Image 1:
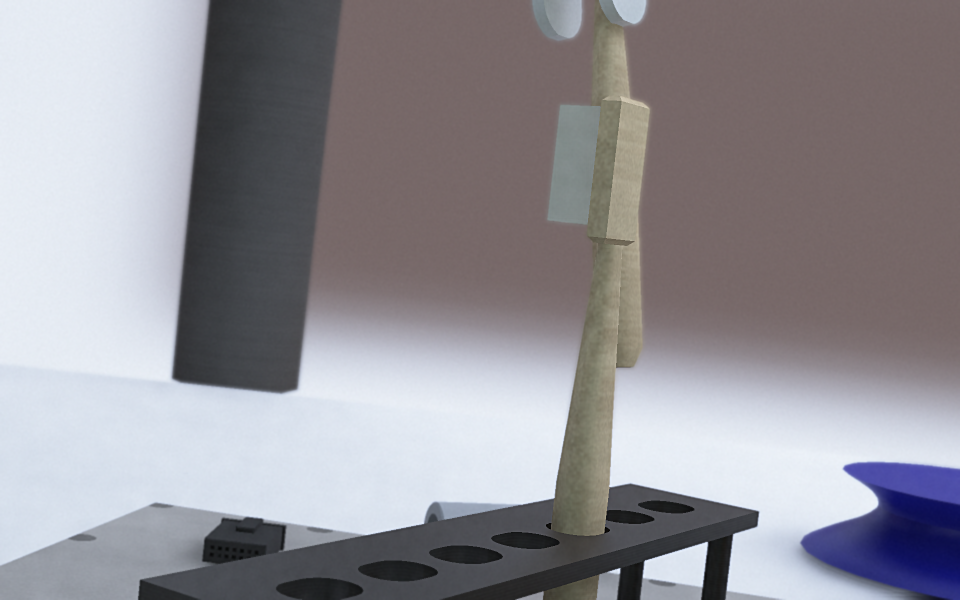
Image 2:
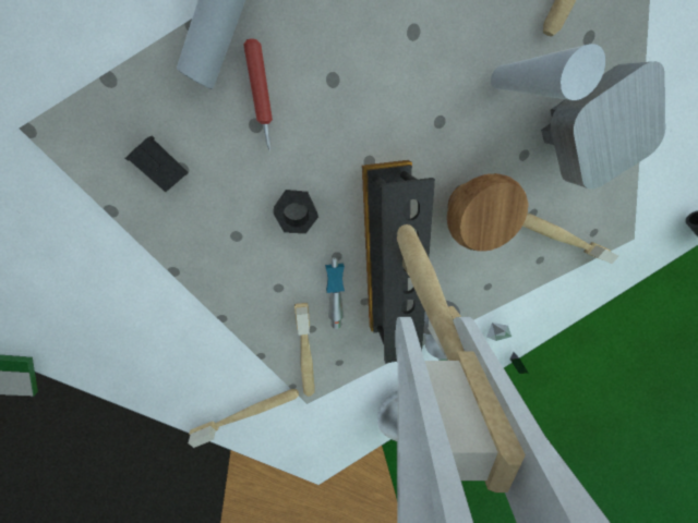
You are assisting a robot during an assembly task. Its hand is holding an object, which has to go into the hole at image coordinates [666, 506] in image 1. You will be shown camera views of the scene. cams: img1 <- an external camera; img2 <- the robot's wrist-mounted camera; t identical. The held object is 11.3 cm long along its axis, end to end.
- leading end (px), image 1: (619, 367)
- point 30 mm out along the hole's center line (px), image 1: (683, 359)
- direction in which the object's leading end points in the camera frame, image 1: [0.02, 1.00, -0.09]
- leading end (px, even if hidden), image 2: (404, 232)
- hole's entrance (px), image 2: (411, 210)
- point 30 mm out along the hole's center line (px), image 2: (433, 230)
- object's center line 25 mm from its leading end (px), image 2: (413, 254)
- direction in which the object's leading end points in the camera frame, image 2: [0.00, -0.47, 0.88]
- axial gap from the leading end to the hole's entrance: 26.4 mm
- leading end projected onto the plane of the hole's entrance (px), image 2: (388, 213)
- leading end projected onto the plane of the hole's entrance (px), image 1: (605, 493)

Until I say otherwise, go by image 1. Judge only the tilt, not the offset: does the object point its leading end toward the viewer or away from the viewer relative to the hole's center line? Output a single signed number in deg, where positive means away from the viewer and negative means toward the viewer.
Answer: -7

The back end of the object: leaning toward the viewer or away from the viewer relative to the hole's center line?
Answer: away

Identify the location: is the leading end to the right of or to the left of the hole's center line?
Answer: left

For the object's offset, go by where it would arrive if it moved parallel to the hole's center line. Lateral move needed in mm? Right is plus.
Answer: 12.6 mm

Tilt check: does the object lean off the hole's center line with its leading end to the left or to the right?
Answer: right

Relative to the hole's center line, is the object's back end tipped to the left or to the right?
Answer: left

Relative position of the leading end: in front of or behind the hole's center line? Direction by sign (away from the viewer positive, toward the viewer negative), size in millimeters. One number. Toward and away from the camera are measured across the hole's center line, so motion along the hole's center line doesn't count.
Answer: 6.1

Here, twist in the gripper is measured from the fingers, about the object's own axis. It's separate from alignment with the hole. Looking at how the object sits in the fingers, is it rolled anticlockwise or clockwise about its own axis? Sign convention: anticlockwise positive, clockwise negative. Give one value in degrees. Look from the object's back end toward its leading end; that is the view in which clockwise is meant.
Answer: 0

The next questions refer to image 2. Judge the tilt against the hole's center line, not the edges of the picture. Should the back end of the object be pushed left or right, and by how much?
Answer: Right, 11°

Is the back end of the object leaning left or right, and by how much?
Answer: Left, 11°

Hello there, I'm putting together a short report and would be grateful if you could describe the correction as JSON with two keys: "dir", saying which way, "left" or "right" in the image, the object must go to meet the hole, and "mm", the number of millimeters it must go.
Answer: {"dir": "right", "mm": 14.0}

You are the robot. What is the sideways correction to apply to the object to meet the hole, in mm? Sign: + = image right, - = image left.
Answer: +14.0 mm
